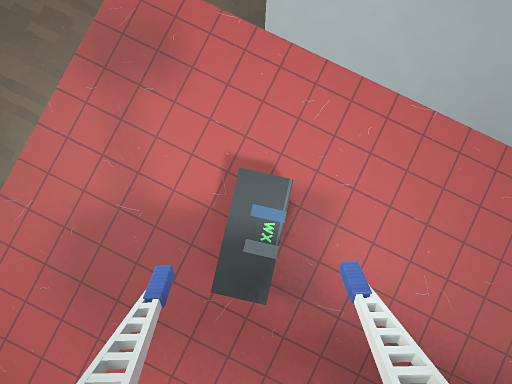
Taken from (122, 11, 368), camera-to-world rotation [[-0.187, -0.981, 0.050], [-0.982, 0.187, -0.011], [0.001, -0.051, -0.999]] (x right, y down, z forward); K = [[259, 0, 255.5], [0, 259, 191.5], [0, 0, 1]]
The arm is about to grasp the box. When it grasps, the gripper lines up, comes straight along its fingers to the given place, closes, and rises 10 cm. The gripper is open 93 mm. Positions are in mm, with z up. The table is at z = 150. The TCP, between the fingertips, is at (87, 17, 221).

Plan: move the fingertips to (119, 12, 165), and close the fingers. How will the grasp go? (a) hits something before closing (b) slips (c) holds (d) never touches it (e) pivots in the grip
c
